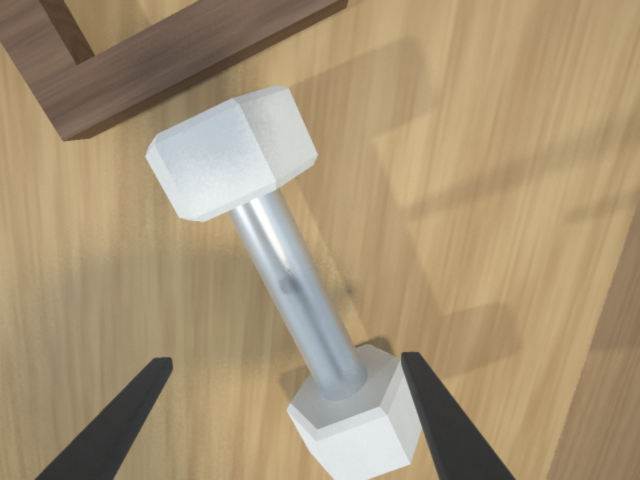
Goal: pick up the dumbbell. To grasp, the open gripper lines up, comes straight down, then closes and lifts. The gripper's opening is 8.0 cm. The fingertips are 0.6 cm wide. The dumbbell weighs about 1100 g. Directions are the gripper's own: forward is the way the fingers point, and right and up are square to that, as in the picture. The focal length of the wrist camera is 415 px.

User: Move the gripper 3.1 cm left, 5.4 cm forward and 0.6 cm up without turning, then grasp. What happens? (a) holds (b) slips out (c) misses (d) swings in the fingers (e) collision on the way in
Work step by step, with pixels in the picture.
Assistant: Open fingertips: (144, 288) and (313, 284)
Their height above the table: 1.7 cm
Way in: a finger hits the dumbbell at (314, 308).
Answer: e

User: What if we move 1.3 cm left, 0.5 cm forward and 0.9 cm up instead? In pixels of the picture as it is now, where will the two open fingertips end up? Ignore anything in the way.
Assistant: (137, 334) and (362, 329)

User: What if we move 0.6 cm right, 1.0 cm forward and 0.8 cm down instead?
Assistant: (199, 366) and (411, 361)

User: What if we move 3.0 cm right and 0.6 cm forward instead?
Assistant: (260, 352) and (480, 347)

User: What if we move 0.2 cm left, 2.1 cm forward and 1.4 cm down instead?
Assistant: (189, 364) and (384, 359)

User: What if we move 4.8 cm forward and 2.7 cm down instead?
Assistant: (212, 355) and (379, 351)

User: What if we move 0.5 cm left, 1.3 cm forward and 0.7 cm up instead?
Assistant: (167, 327) and (381, 322)

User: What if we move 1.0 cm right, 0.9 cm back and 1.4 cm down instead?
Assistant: (198, 414) and (433, 409)
